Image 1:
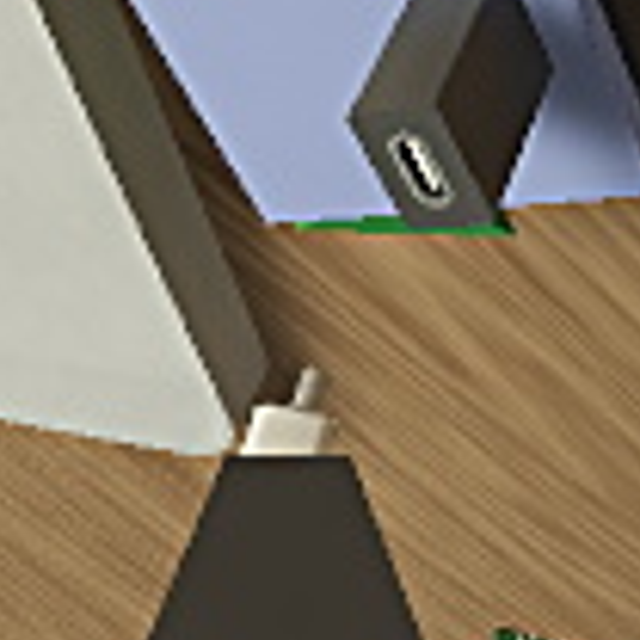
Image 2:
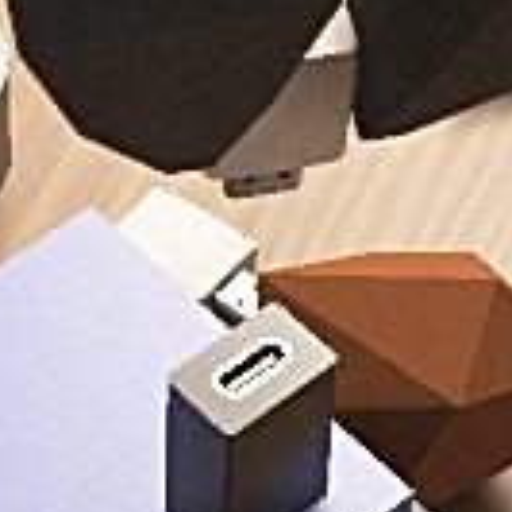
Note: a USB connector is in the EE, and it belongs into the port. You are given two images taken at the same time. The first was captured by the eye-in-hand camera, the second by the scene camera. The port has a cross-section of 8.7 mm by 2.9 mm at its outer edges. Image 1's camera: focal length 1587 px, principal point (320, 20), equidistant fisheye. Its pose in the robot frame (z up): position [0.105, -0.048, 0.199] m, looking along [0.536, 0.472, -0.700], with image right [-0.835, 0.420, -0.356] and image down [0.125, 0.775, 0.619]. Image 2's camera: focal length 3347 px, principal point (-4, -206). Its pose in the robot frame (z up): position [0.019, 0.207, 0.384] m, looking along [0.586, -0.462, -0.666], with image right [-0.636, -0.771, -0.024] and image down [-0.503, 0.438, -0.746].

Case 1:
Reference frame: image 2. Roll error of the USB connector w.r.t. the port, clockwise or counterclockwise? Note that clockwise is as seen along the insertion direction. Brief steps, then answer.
Across its tip, its midline runs from (223, 192) to (299, 180)
Matched to the port, that would run from (232, 207) to (290, 166)
So it's rolled about 28° clockwise
So: Clockwise
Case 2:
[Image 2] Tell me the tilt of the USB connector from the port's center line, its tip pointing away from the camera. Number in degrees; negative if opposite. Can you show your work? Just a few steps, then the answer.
If it were straight, the USB connector would be seen about 42° from end-on
It's seen about 36° from end-on
Its tail end leans 42 - 36 = 6° towards the camera, so its tip points away from the camera
So: 6
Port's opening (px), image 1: (420, 170)
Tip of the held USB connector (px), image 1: (317, 393)
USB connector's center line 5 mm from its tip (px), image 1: (303, 437)
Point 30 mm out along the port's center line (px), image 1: (314, 399)
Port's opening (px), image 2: (252, 367)
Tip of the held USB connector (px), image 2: (261, 186)
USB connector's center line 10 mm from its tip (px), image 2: (269, 128)
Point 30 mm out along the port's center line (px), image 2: (259, 182)
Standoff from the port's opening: 29.4 mm
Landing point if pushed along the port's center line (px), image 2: (253, 367)
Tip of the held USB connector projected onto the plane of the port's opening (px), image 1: (421, 169)
